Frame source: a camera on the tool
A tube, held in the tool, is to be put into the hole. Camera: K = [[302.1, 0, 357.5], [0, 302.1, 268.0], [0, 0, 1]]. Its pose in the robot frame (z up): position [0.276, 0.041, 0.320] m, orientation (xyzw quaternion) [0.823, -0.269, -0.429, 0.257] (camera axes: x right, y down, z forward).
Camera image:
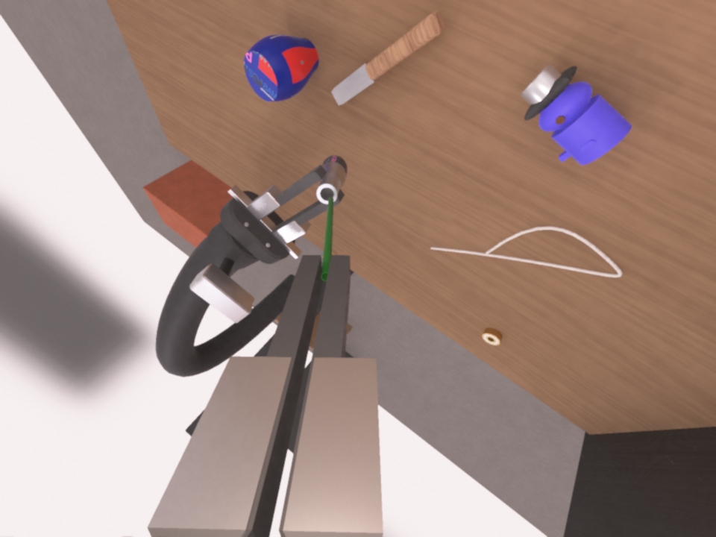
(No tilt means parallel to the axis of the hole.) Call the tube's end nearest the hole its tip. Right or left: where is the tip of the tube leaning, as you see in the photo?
left

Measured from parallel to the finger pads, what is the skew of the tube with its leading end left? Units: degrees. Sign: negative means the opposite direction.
+5

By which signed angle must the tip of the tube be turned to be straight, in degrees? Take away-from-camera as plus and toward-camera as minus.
-7°

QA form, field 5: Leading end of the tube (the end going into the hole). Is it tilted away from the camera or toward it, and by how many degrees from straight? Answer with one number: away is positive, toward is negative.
7°

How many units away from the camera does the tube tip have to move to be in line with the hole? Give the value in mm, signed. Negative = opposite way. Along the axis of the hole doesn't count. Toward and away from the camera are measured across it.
-3.0

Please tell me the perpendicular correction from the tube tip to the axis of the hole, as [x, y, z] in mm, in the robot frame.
[1.0, 5.5, 0.9]

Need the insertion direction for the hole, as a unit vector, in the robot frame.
[-0.57, 0.23, -0.79]

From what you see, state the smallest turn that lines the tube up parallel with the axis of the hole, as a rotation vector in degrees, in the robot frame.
[0, -7, -2]

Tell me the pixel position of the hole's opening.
(327, 194)

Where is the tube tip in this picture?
(331, 200)

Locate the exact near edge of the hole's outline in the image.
(328, 187)

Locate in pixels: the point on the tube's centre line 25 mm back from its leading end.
(330, 207)

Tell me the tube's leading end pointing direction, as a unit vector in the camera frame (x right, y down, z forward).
[-0.06, -0.46, 0.88]

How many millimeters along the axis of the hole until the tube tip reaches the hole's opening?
3.0 mm

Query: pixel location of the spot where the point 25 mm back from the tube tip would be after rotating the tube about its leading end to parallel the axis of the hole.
(328, 210)
